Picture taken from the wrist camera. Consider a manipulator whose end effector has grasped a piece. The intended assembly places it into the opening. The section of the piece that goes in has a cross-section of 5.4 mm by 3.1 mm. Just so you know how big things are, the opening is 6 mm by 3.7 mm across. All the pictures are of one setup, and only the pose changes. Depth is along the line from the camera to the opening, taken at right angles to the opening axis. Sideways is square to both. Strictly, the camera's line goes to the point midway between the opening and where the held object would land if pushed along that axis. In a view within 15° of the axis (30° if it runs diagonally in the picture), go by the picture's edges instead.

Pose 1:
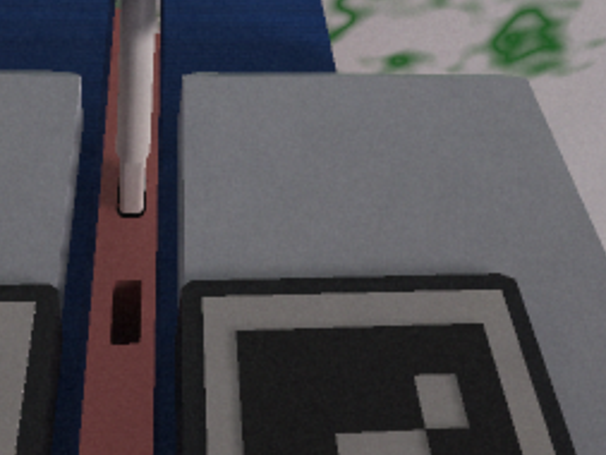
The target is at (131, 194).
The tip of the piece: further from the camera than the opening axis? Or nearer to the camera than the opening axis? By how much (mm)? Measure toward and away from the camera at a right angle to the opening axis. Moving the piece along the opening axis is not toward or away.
0.0 mm
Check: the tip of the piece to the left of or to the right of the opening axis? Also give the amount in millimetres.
0.0 mm
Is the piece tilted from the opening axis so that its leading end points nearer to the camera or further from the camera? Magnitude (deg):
0°
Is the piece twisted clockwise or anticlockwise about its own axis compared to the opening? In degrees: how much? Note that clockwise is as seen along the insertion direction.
0°
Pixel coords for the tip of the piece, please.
(131, 193)
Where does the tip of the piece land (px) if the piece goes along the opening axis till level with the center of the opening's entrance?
(131, 194)

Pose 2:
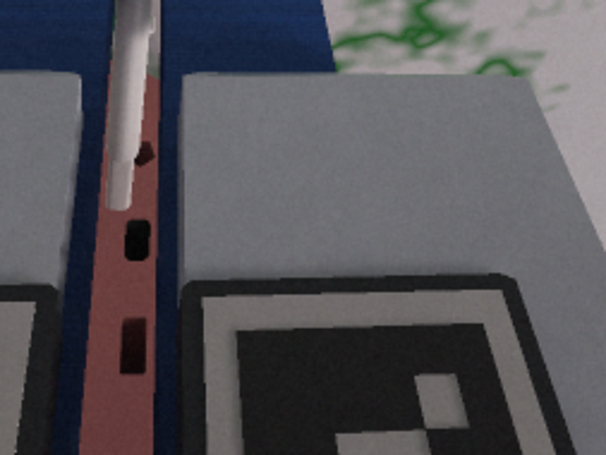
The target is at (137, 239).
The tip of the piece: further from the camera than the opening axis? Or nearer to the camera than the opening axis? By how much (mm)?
2.5 mm nearer
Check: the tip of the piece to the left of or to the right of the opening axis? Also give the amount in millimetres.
2.8 mm left
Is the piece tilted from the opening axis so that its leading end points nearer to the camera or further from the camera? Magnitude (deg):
1° further
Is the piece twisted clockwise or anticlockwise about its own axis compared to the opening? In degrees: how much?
0°
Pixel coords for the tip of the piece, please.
(118, 190)
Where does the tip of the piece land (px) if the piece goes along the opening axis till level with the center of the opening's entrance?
(117, 258)

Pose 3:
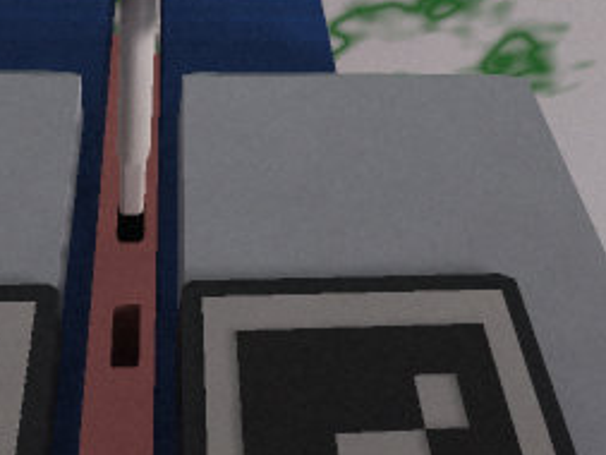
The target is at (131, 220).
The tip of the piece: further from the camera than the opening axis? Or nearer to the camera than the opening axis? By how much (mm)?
0.0 mm
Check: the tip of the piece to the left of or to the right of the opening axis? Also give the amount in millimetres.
0.0 mm
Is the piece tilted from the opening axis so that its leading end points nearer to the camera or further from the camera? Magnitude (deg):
0°
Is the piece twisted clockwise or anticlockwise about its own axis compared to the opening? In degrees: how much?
0°
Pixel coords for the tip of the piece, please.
(132, 194)
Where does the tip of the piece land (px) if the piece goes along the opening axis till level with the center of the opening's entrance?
(131, 220)

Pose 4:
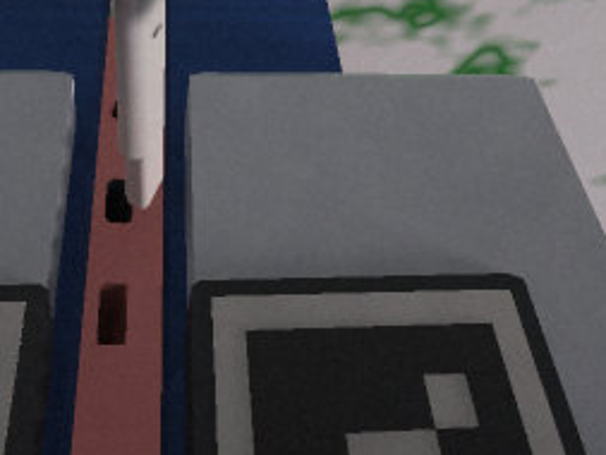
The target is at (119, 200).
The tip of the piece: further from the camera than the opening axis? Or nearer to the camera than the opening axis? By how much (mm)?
0.3 mm nearer
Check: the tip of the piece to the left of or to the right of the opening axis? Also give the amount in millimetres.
2.8 mm right
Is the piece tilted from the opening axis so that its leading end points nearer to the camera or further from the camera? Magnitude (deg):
3° further
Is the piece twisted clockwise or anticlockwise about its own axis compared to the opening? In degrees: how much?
27° clockwise
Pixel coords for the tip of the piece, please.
(144, 188)
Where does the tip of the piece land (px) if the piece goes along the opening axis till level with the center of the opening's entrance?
(139, 208)

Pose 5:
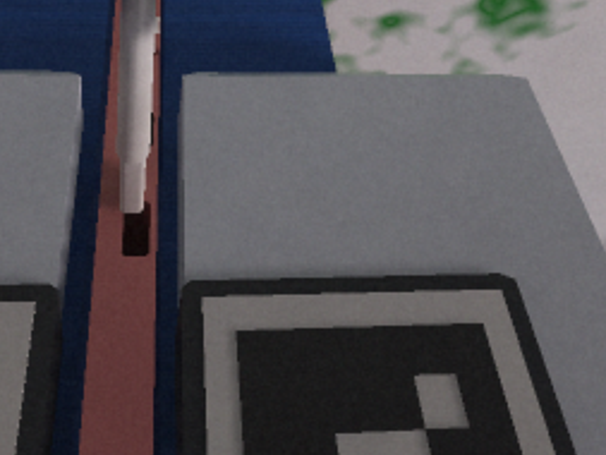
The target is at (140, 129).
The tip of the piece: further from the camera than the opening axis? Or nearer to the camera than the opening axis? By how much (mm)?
9.5 mm nearer
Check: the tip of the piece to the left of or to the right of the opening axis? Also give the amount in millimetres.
0.8 mm left
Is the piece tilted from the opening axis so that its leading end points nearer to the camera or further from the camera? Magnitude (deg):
0°
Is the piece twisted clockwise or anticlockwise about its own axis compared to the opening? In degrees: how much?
0°
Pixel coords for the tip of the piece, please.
(131, 193)
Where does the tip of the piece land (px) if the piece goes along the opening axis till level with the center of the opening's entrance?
(131, 195)

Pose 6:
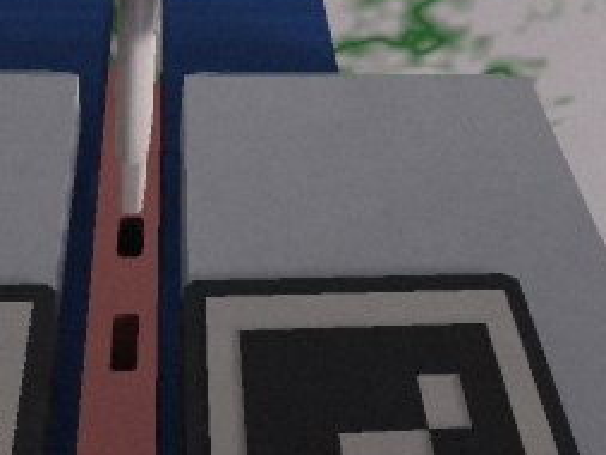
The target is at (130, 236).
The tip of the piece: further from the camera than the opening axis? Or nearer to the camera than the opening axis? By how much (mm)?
3.1 mm nearer
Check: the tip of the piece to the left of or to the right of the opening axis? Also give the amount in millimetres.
0.1 mm left
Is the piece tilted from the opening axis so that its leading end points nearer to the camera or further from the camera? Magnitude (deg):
5° further
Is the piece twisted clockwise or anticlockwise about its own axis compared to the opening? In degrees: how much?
5° clockwise
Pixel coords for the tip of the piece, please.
(131, 193)
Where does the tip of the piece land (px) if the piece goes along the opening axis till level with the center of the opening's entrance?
(129, 258)

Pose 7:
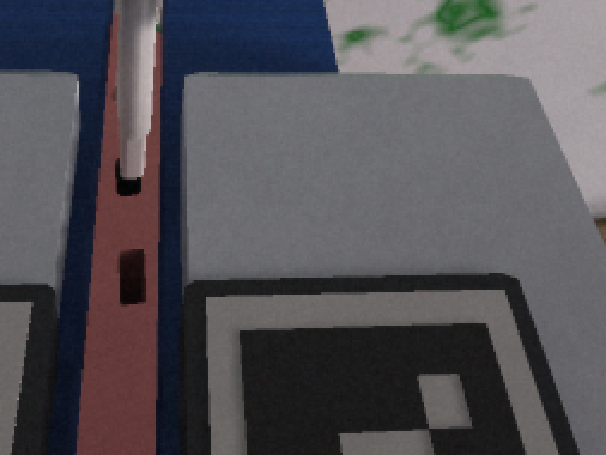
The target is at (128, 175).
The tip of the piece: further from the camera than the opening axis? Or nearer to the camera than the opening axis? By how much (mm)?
3.1 mm nearer
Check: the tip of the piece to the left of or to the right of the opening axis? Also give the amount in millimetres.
0.3 mm right
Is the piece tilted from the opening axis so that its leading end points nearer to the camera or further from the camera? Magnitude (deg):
4° further
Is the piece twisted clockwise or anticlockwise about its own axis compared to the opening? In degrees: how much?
2° anticlockwise
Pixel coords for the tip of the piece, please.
(131, 159)
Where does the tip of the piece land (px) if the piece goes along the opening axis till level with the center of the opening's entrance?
(130, 196)

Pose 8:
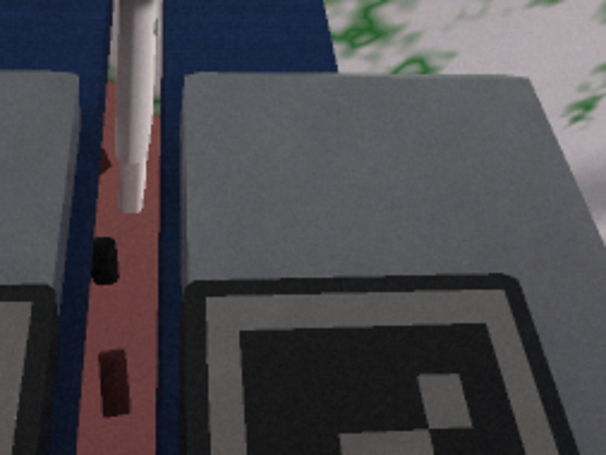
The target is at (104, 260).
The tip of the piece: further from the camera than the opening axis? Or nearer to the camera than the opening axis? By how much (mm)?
3.8 mm further
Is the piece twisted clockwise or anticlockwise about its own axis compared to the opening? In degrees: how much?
15° clockwise
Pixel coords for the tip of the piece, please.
(131, 193)
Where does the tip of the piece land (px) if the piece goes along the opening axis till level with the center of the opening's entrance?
(111, 230)
